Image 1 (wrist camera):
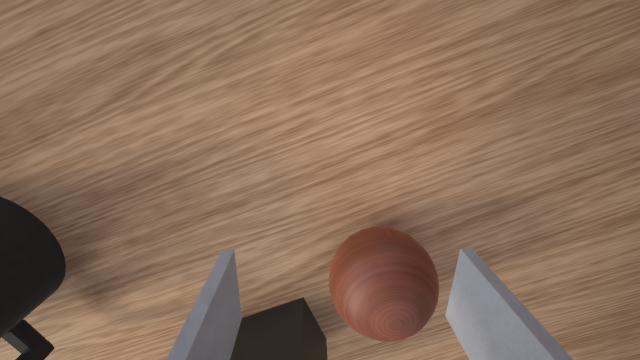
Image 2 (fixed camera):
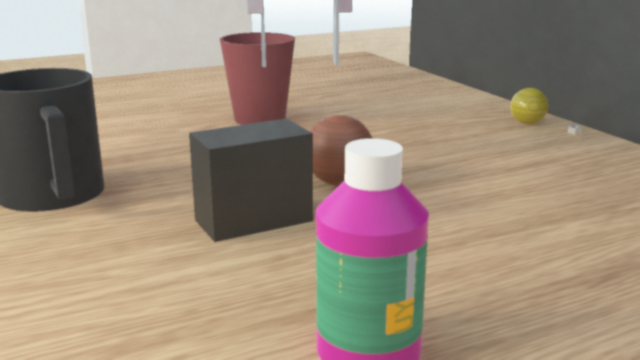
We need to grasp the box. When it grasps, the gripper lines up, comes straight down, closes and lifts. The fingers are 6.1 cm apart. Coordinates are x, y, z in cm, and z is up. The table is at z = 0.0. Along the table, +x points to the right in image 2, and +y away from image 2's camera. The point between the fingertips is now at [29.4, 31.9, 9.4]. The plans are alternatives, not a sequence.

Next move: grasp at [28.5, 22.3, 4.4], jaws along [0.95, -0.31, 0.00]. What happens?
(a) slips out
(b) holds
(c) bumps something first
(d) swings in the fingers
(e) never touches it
a

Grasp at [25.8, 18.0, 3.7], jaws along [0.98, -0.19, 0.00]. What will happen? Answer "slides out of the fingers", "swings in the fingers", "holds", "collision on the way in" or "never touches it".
collision on the way in

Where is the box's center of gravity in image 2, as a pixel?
[252, 177]

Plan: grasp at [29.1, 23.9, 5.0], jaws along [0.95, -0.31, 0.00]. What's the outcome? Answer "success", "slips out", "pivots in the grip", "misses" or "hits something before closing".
misses

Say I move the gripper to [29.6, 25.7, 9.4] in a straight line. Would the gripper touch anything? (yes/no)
no

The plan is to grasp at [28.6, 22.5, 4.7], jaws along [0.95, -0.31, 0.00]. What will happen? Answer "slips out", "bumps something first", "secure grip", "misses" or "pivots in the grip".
slips out

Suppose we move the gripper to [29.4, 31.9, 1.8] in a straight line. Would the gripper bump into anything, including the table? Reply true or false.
false

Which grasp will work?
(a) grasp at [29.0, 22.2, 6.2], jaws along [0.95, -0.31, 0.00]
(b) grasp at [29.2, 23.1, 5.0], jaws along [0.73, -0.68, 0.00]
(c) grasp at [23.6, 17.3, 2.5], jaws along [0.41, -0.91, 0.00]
(c)

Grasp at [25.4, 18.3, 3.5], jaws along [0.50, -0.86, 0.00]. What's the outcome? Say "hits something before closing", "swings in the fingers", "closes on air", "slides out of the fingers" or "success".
success

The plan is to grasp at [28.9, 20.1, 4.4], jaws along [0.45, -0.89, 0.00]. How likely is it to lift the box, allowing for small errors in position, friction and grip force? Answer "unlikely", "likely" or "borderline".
likely

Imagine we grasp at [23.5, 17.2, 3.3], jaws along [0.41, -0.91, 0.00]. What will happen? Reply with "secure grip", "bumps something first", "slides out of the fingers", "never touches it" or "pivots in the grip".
secure grip

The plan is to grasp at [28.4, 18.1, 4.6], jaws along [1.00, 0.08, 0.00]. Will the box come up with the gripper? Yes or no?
No
